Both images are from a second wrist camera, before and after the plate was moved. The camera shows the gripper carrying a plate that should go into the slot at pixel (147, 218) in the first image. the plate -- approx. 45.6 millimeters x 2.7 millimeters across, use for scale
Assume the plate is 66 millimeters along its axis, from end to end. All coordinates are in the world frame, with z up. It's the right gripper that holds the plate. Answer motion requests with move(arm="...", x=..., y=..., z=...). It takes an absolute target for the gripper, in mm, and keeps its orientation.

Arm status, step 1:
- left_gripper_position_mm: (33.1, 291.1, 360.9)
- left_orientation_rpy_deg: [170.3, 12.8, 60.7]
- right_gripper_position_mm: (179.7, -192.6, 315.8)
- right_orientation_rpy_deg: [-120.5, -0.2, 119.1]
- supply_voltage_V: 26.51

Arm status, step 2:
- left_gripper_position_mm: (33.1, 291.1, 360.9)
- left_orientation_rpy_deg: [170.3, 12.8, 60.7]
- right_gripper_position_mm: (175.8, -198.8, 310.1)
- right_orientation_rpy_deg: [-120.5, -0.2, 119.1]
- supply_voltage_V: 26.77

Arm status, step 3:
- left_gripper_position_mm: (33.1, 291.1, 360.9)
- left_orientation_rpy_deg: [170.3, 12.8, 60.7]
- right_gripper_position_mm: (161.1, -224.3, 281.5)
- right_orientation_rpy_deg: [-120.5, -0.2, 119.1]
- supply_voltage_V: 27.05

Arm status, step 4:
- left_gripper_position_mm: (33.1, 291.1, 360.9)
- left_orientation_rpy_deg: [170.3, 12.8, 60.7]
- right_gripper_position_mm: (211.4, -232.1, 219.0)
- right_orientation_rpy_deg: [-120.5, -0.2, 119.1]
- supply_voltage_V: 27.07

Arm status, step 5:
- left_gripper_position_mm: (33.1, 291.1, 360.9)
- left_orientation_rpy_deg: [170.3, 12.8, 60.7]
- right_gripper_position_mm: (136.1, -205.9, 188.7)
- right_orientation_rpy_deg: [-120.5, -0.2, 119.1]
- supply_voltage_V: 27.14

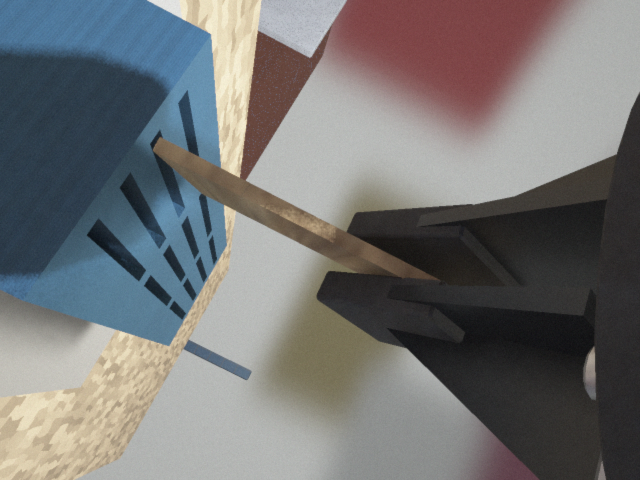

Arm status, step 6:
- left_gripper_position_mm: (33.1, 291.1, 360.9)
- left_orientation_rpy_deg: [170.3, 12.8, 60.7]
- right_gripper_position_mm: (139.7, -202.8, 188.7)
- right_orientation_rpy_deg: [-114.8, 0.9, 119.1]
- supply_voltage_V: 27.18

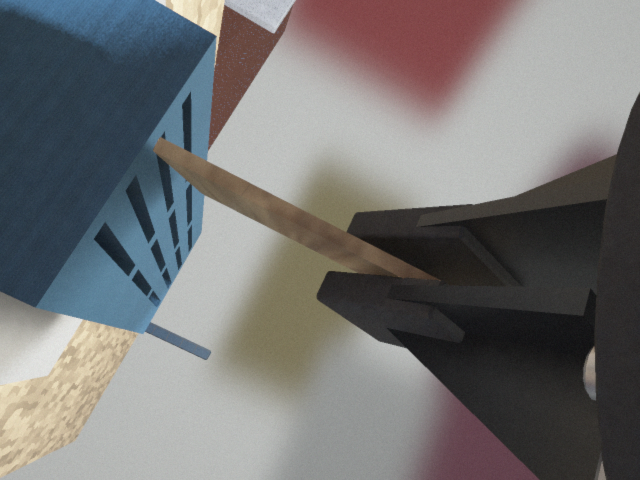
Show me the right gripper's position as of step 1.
(179.7, -192.6, 315.8)
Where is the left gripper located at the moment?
(33.1, 291.1, 360.9)
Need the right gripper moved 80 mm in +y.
move(arm="right", x=139.7, y=-122.8, z=188.7)
